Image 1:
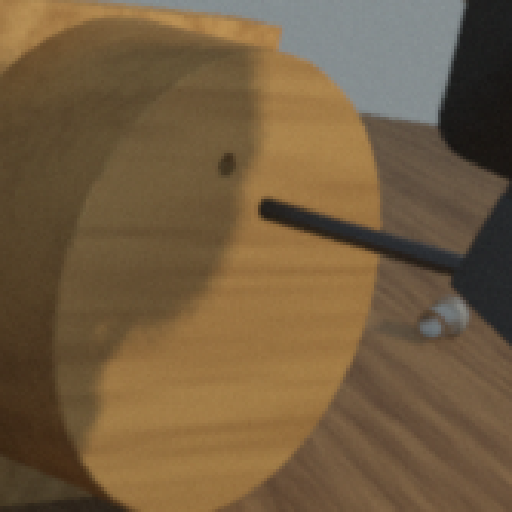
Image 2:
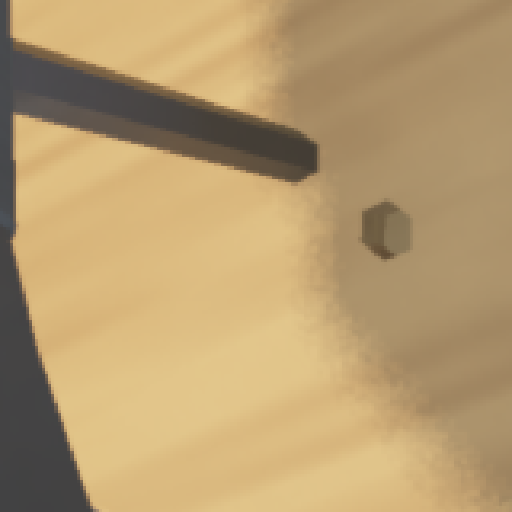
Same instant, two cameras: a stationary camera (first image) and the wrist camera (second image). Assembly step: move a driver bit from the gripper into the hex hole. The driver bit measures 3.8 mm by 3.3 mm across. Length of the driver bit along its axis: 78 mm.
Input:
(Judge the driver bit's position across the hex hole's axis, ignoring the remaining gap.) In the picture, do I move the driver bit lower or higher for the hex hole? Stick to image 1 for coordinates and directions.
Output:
Move it higher in the picture.
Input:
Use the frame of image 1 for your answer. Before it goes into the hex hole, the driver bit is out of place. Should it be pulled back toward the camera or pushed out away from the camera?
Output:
Pulled back
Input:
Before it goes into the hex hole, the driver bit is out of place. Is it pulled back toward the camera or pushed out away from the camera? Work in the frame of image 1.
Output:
Pushed out
